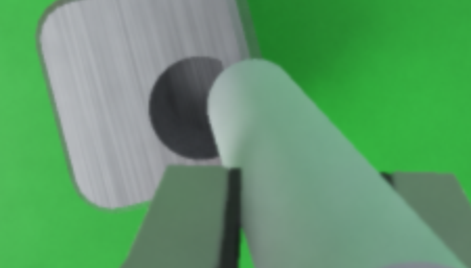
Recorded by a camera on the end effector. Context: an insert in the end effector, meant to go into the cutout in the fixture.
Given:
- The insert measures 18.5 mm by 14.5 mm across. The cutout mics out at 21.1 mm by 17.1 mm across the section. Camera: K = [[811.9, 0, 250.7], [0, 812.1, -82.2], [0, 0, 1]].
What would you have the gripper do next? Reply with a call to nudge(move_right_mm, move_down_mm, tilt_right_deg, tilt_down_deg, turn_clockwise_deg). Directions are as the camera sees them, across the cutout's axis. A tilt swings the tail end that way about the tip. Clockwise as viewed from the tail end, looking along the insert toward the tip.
nudge(-10.9, 0.9, -9, 1, -16)

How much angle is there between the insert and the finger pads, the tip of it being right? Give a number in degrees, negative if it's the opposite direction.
-9

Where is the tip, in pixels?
(253, 105)

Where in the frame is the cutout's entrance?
(200, 108)

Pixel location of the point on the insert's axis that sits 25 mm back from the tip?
(272, 137)

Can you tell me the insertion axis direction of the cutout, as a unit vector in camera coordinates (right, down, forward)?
[0.03, 0.00, 1.00]

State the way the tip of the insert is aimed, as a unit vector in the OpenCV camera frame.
[-0.12, 0.01, 0.99]

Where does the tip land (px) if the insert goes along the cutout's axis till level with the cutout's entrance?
(254, 104)

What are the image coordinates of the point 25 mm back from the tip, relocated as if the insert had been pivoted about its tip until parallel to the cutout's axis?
(249, 139)
